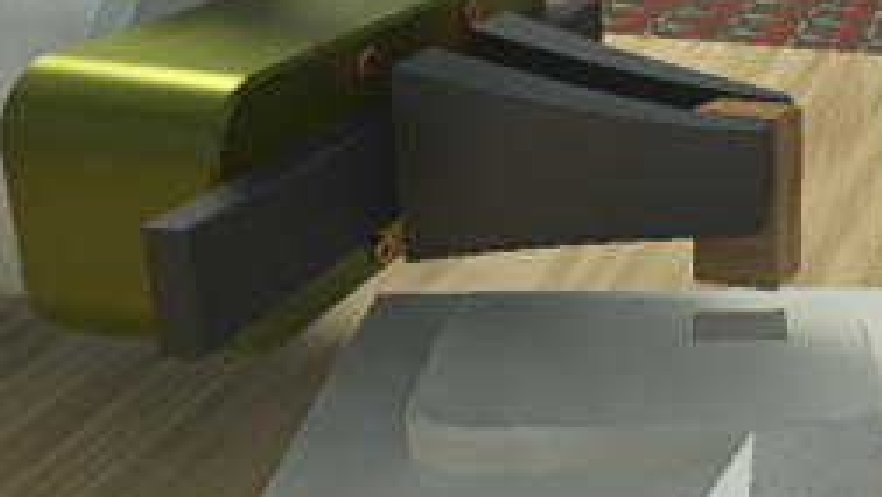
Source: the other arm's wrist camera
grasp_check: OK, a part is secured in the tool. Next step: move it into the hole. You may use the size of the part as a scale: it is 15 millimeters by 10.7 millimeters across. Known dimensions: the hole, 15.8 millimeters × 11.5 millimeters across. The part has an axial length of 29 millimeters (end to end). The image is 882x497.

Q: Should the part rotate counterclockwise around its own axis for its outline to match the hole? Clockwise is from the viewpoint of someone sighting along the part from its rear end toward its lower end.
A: Yes

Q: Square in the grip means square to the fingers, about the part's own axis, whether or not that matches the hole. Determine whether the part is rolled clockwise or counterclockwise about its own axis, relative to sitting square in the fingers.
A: Clockwise

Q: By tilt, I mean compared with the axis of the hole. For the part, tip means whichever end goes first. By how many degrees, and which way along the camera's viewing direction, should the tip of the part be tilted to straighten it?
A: 7° away from the camera

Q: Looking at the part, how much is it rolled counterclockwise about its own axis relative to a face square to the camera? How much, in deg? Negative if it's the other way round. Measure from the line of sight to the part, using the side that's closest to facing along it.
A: -23

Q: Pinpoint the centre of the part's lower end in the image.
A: (747, 278)

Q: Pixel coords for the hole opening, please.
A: (740, 324)

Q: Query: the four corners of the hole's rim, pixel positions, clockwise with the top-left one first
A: (694, 309), (785, 308), (788, 339), (692, 340)

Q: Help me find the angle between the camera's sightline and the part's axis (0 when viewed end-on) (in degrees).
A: 72

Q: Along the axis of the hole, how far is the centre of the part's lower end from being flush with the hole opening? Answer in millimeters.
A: 9.2 mm

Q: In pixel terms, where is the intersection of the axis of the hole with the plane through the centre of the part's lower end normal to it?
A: (741, 275)

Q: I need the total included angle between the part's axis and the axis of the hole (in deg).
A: 8

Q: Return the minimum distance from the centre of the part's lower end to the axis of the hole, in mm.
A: 1.9
